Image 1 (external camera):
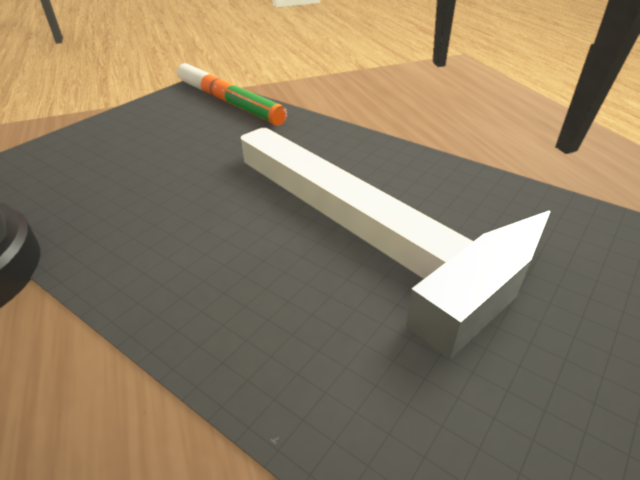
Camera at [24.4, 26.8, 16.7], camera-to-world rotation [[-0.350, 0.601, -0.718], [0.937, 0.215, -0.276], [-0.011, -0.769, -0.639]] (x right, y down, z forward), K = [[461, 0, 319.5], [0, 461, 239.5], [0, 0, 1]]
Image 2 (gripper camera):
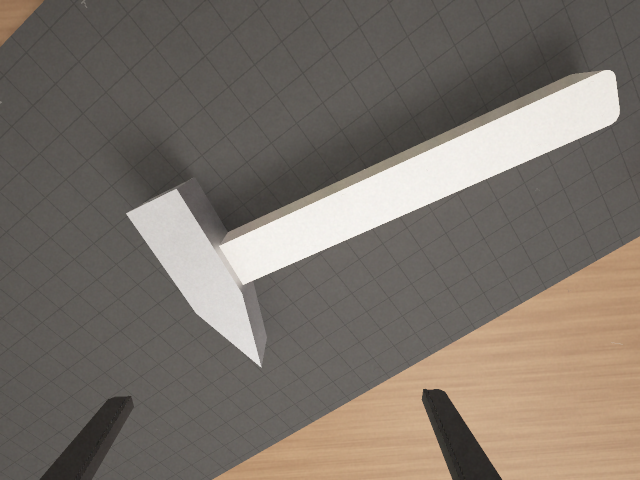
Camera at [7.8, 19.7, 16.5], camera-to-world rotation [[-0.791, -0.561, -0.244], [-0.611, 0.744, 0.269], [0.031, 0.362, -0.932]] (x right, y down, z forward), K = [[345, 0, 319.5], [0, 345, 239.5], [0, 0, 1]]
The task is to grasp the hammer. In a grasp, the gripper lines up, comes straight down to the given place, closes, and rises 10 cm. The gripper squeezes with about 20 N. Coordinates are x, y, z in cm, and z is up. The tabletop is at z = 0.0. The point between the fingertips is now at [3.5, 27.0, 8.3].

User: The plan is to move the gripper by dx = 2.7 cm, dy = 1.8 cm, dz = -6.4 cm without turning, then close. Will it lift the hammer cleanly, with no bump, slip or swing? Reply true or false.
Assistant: true
